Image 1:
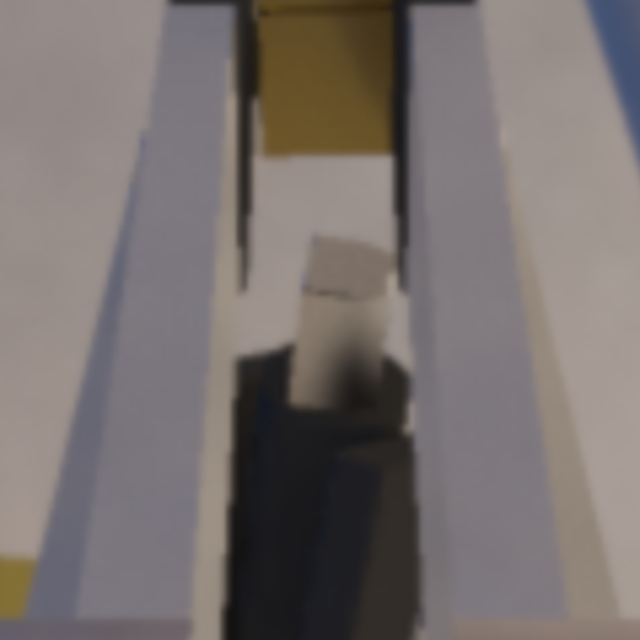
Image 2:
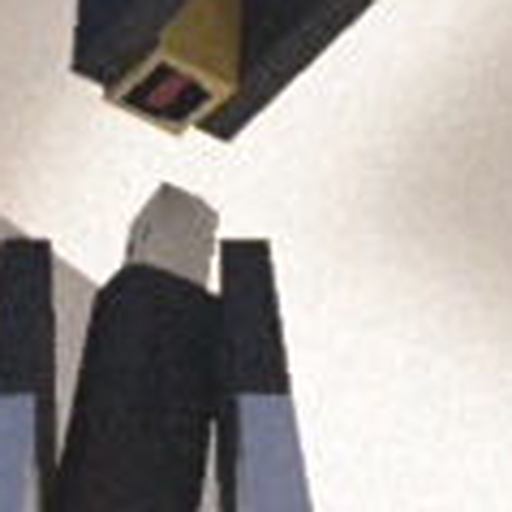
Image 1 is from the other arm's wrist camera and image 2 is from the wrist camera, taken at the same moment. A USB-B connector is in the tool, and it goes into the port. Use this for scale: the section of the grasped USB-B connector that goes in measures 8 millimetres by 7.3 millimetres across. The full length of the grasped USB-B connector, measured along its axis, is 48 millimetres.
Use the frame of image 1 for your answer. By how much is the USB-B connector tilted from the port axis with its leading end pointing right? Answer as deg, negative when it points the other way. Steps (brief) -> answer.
Leading end at (350,266)
20 mm back along its center line: (327,455)
If it were straight, that would be at (349,454)
The difference has a component of 21.4 px left
At about 11.58 px/mm, that's 21.4 / 11.58 = 1.8 mm
Its rear end leans asin(1.8 / 20) = 5° that way, so its leading end points right
So: 5
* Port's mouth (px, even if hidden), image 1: (322,117)
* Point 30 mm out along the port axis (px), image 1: (322,411)
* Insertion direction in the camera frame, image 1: [0.00, -0.90, -0.44]
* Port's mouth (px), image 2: (168,95)
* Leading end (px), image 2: (177,212)
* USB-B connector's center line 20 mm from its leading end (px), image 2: (150,367)
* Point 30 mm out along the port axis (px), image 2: (148,326)
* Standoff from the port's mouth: 14.8 mm
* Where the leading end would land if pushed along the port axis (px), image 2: (186,104)
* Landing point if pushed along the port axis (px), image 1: (351,116)
